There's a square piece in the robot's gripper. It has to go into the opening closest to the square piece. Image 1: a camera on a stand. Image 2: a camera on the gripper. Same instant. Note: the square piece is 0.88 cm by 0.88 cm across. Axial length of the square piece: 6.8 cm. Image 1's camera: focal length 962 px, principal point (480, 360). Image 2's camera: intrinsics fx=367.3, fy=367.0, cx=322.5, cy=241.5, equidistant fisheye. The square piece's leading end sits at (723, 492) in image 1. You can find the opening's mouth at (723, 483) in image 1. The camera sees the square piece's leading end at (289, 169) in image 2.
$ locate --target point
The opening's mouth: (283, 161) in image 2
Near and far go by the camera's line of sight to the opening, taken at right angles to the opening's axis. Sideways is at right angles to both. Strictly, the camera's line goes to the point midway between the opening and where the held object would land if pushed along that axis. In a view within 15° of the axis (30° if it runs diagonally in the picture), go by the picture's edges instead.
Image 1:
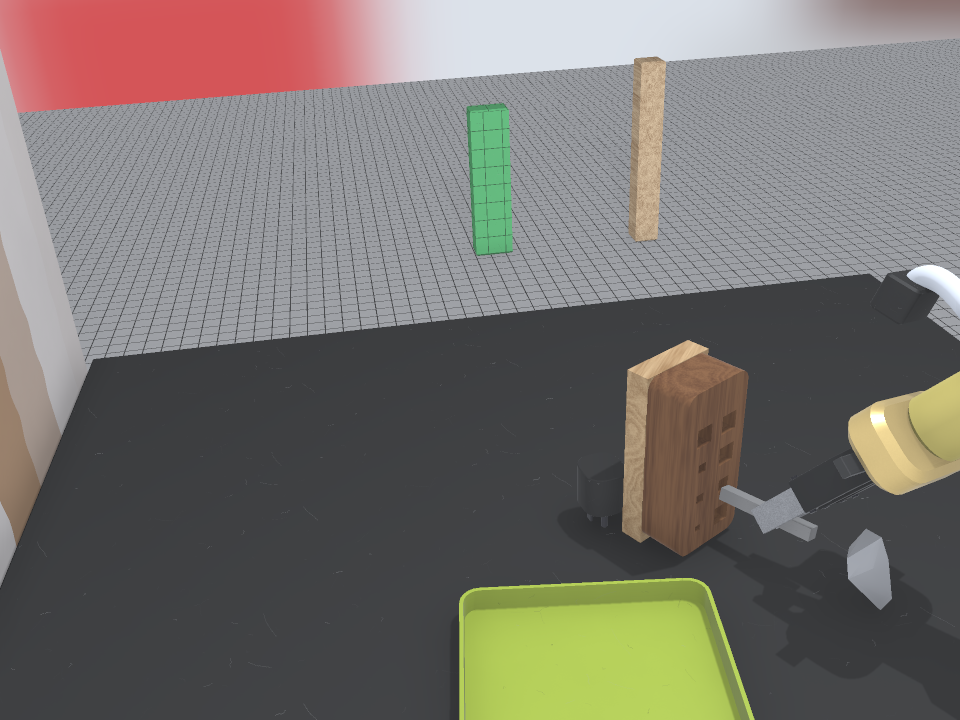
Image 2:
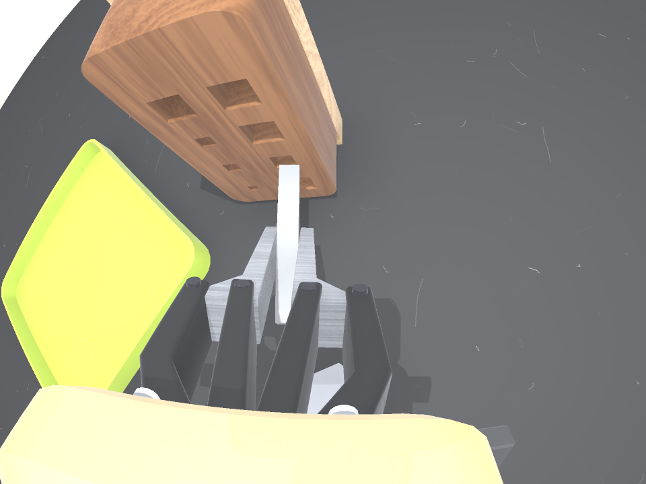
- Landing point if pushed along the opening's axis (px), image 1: (723, 491)
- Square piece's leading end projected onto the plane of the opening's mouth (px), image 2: (289, 168)
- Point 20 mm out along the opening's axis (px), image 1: (747, 496)
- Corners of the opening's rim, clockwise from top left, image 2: (268, 157), (291, 155), (297, 165), (276, 168)
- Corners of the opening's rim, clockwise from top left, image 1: (719, 480), (728, 475), (727, 487), (718, 492)

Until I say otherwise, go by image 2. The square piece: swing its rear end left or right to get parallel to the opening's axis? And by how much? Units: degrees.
Left, 1.6°

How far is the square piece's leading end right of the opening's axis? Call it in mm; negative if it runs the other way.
3.1

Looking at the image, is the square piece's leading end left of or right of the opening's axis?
Right

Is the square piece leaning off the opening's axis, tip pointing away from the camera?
Yes

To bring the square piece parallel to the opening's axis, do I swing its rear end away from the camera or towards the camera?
Away
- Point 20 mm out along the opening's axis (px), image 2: (280, 204)

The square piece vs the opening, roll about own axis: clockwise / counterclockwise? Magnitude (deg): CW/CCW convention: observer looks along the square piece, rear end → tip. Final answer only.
Clockwise, 14.5°

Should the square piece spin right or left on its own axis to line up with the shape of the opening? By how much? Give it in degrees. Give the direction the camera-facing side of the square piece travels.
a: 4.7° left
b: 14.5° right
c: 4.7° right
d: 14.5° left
d

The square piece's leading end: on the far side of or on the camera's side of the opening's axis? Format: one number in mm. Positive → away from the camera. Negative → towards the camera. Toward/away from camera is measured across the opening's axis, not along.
6.2

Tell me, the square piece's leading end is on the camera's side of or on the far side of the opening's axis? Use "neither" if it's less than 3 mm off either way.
Far side
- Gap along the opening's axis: 0.5 mm
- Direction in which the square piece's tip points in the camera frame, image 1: [-0.66, -0.30, 0.69]

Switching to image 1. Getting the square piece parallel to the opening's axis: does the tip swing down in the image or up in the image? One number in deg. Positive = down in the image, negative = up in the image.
-3.1

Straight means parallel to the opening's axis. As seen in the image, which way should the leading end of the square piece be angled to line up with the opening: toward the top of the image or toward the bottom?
top
